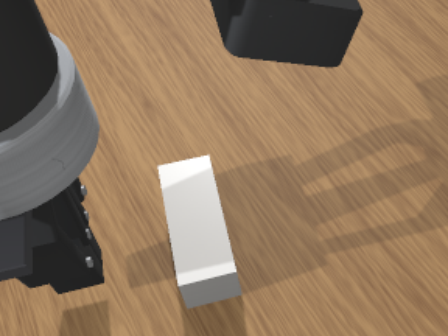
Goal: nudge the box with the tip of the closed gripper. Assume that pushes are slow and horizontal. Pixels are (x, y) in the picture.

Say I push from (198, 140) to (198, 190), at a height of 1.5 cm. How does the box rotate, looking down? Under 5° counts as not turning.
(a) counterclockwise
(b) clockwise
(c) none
c
